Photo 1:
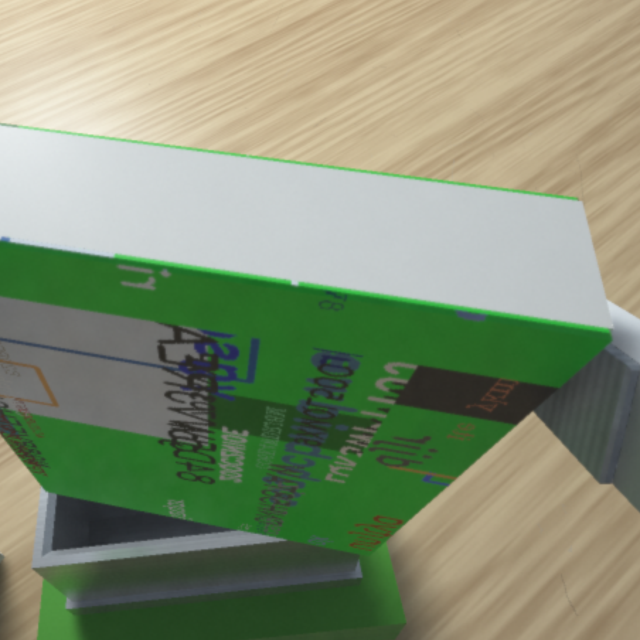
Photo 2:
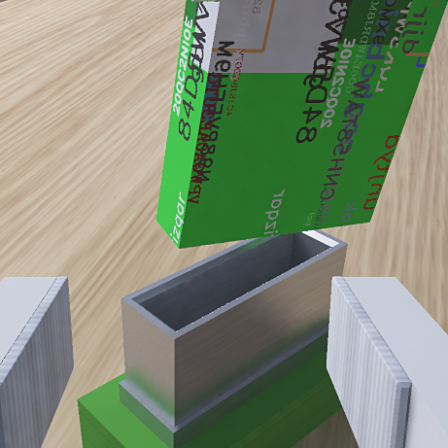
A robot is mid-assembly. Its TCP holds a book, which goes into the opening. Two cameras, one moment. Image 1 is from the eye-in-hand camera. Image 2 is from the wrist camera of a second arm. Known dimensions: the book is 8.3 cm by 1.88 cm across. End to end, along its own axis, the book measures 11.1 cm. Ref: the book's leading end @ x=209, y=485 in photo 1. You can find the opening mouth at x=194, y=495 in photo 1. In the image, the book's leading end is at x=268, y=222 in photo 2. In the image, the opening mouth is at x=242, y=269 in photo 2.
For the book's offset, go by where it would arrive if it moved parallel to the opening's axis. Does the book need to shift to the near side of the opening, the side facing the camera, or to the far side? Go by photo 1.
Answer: far

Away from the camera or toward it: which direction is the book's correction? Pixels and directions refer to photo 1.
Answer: Away from the camera.

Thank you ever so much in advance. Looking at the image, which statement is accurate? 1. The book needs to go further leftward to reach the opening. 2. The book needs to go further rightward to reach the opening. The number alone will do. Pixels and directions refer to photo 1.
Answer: 1

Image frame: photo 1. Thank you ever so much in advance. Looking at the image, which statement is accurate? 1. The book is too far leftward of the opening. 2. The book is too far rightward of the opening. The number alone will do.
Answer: 2

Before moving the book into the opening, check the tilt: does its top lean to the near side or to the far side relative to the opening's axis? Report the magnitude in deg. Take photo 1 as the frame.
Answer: Near side, 6°

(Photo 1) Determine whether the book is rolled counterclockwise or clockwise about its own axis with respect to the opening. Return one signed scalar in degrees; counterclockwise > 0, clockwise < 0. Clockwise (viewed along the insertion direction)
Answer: -15

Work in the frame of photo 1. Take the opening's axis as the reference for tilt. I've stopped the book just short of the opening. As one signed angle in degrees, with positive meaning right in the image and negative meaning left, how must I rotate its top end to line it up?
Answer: -4°

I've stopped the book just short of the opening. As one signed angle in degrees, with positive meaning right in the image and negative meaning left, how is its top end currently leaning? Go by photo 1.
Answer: 4°

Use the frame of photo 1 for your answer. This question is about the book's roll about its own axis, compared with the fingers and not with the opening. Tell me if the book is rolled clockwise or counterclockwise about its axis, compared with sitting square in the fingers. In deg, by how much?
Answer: Clockwise, 10°
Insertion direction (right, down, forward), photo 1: [0.10, 0.66, 0.74]
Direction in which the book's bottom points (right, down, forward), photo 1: [0.00, 0.60, 0.80]
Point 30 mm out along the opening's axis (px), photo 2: x=247, y=199
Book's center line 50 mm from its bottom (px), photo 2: x=301, y=90
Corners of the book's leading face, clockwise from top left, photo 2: x=156, y=221, x=340, y=200, x=368, y=222, x=178, y=249
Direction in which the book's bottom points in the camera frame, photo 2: [-0.16, 0.82, 0.54]
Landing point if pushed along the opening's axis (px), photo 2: x=263, y=269
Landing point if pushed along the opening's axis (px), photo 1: x=216, y=512
